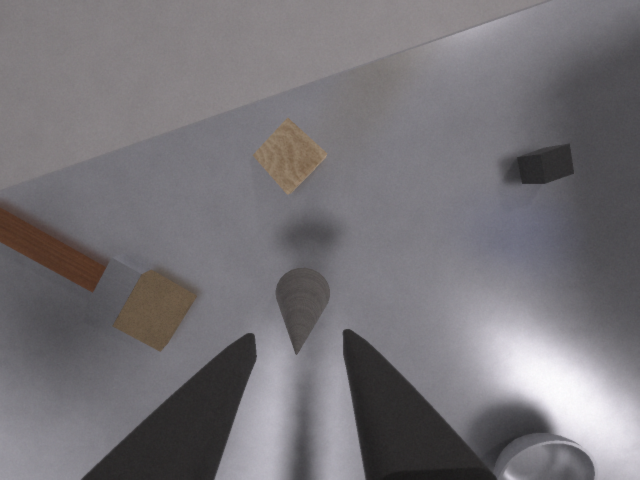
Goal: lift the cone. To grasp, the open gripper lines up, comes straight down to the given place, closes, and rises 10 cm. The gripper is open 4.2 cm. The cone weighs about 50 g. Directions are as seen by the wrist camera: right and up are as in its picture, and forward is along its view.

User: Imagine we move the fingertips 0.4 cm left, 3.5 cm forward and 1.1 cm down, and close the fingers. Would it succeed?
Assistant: Yes.
